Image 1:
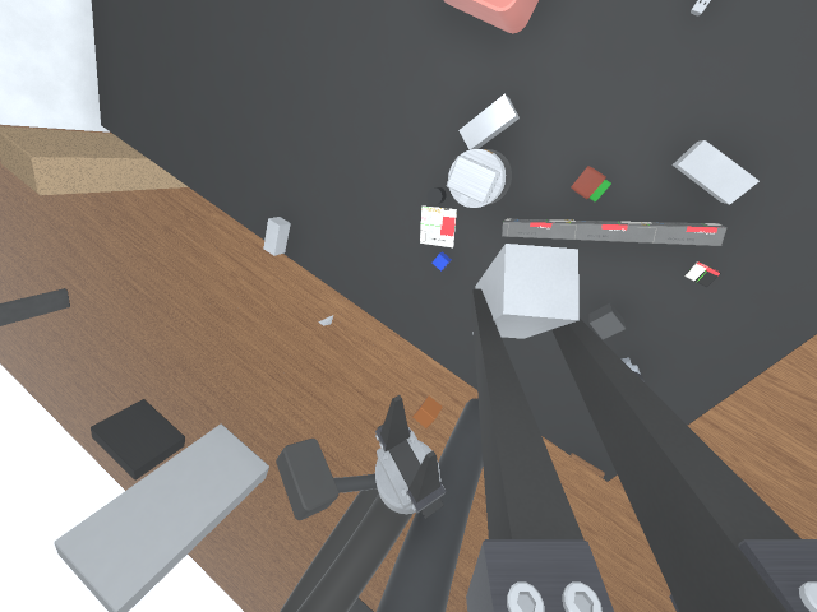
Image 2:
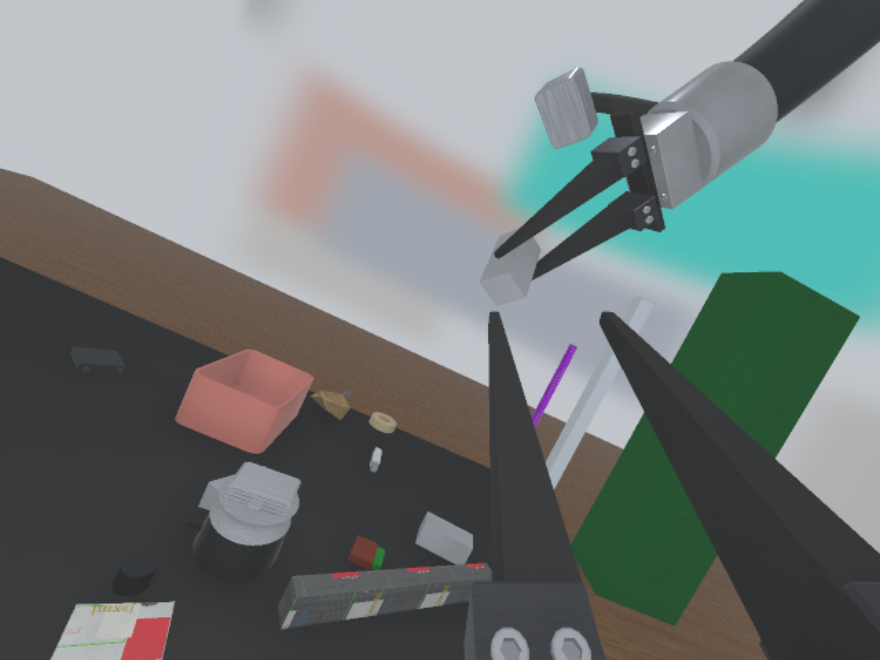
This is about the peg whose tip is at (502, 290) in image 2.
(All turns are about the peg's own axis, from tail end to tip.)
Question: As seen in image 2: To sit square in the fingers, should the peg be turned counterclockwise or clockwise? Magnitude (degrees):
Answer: Clockwise, 5.0°
